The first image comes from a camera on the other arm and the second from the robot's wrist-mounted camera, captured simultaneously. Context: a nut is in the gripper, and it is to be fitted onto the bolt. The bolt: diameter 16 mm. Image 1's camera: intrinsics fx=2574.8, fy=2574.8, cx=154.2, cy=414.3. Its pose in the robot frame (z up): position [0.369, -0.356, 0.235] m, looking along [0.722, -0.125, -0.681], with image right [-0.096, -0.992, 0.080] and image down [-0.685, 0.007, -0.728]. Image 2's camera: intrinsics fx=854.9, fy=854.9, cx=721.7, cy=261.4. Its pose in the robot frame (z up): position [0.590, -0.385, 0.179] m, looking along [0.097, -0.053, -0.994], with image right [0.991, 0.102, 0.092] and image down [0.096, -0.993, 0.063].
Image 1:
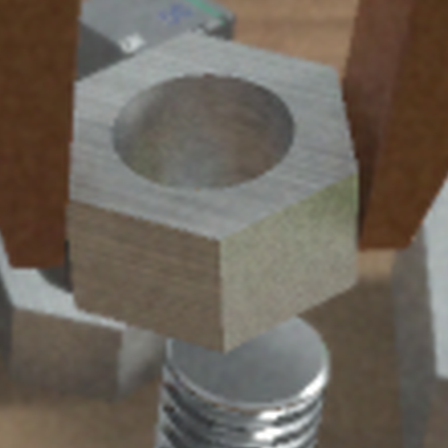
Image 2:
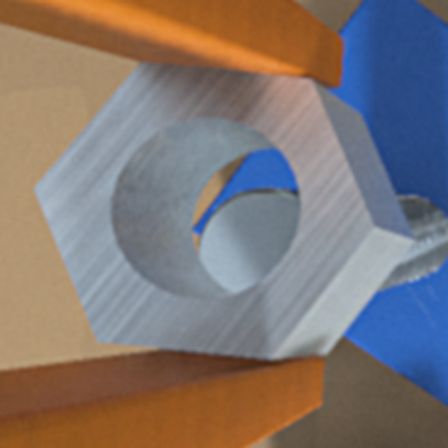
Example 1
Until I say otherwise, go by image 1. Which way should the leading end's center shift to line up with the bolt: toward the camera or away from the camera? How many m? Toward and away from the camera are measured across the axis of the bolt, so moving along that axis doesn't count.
0.0035 m toward

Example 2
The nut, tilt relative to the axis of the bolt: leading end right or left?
Right

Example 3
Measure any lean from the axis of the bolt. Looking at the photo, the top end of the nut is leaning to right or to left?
left

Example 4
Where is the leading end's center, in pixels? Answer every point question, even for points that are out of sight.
[208, 245]

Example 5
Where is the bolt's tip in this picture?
[248, 350]

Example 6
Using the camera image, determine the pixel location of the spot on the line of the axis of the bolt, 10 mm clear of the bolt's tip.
[259, 269]

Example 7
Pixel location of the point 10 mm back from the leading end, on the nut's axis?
[204, 162]

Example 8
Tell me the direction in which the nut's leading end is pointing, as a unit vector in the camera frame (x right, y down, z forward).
[0.05, 0.70, 0.71]

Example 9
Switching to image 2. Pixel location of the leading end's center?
[273, 225]

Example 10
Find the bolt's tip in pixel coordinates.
[265, 255]

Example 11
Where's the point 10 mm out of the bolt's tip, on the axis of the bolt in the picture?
[223, 260]

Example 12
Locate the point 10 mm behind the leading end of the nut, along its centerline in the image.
[226, 213]

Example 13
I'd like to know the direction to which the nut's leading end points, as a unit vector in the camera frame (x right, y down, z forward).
[-0.08, 0.07, 0.99]

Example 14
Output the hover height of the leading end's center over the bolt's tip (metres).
0.0092

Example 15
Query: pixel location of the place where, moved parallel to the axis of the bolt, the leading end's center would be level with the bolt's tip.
[307, 223]

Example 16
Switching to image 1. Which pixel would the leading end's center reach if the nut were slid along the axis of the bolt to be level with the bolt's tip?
[199, 320]
